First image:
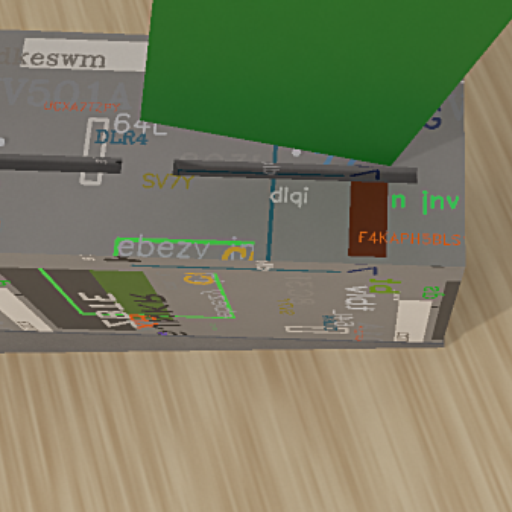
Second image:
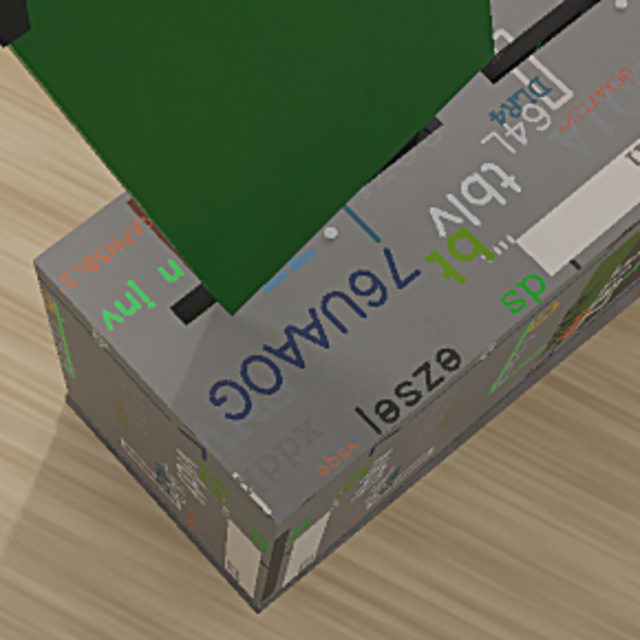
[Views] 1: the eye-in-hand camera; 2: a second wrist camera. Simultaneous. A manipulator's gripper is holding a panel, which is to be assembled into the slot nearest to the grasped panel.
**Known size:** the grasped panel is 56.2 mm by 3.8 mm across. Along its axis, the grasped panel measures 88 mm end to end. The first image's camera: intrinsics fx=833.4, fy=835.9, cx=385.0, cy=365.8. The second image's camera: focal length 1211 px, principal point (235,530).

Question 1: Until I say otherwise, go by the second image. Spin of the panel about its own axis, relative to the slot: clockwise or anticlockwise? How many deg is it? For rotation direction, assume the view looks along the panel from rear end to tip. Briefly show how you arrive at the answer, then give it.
Across its tip, its midline runs from (224,309) to (486,49)
Matched to the slot, that would run from (224,309) to (486,49)
So it's rolled about 0°
Answer: 0 degrees

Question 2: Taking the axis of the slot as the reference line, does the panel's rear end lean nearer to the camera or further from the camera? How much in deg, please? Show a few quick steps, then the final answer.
Tip at (354,180)
30 mm back along its center line: (317,84)
If it were straight, that would be at (382,53)
The difference has a component of 34.9 px nearer to the camera
At about 6.46 px/mm, that's 34.9 / 6.46 = 5.4 mm
Its rear end leans asin(5.4 / 30) = 10° that way, so its tip points further from the camera
Answer: 10 degrees nearer

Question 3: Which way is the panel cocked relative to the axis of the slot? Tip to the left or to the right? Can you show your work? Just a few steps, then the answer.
Tip at (354,180)
30 mm back along its center line: (317,84)
If it were straight, that would be at (382,53)
The difference has a component of 57.6 px to the left
At about 7.61 px/mm, that's 57.6 / 7.61 = 7.6 mm
Its rear end leans asin(7.6 / 30) = 15° that way, so its tip points to the right
Answer: right

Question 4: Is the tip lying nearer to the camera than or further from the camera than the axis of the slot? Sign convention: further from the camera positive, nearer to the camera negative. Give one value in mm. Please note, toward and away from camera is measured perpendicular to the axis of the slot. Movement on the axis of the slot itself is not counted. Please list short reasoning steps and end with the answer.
The second image: tip at (354,180), slot at (310,213)
The first image: tip at (271,137), slot at (295,171)
Let g be the gap along the axis, d the offset away from the second image's camera, and s the offset to the right in the second image
s ≈ 5.8 mm
In the second image it looks 5.8 mm out along the axis: 0.52 g + 0.85 d - 0.02 s = 5.8
In the first image it looks 8.0 mm out along the axis: 0.5 g - 0.4 d + 0.77 s = 8.0
Solving: g = 8.5 mm, d = 1.8 mm
Answer: 1.8
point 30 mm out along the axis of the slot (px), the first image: (284,94)
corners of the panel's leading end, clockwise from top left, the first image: (141,104), (390,151), (390,166), (139,121)
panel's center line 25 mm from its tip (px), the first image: (296,81)
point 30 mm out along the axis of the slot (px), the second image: (329,97)
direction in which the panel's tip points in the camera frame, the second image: [0.25, 0.15, 0.96]
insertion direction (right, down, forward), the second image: [-0.03, 0.28, 0.96]
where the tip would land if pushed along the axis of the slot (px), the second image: (347,210)
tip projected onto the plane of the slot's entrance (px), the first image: (275,157)
